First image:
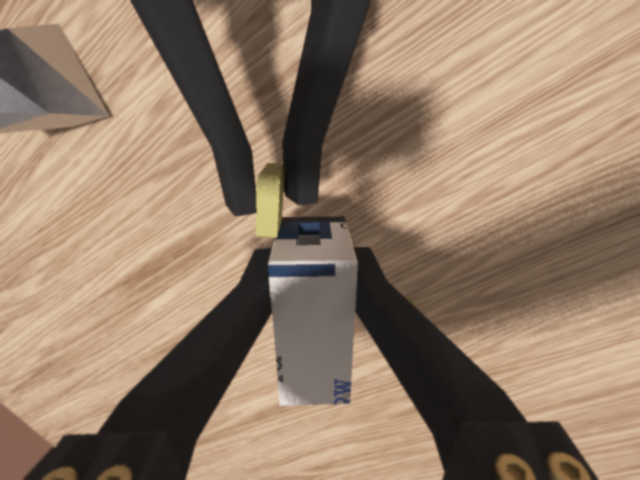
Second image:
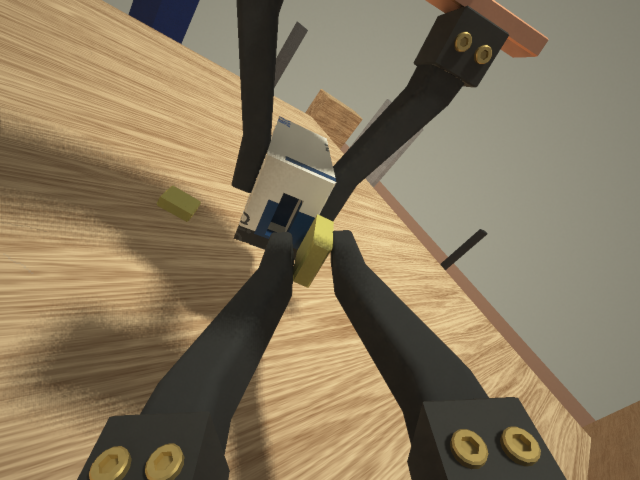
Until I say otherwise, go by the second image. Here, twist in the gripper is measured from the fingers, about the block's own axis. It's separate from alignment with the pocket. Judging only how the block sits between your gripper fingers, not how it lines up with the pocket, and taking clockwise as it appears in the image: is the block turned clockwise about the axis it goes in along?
Yes
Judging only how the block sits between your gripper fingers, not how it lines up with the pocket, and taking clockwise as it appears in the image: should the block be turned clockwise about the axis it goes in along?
No
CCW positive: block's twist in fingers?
-27°
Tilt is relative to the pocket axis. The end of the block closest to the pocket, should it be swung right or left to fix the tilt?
It should be swung left.
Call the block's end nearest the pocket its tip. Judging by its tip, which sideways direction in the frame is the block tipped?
Right
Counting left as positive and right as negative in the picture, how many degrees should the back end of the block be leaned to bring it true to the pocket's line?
-6°
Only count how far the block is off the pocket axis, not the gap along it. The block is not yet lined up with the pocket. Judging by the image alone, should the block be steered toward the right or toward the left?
Toward the left
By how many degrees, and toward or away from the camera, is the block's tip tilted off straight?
2 degrees, away from the camera.
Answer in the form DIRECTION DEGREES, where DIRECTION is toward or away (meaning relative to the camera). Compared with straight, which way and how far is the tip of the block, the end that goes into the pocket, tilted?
away 2
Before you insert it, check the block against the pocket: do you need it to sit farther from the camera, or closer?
Closer
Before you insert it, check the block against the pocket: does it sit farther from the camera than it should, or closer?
Farther
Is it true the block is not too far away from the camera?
No
